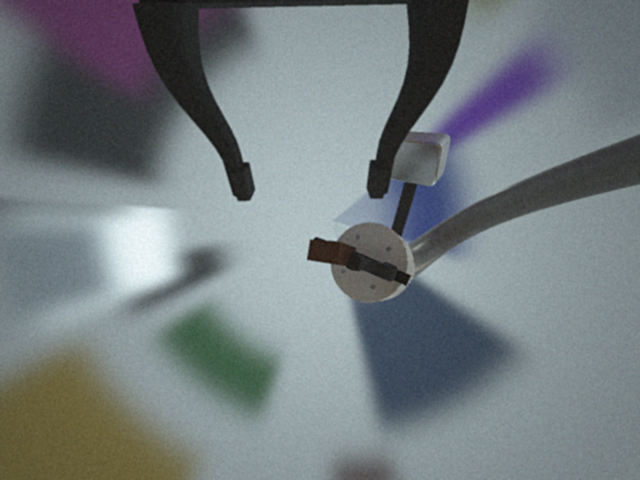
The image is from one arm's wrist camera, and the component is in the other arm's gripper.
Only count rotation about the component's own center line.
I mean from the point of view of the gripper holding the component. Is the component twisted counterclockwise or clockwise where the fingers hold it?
clockwise
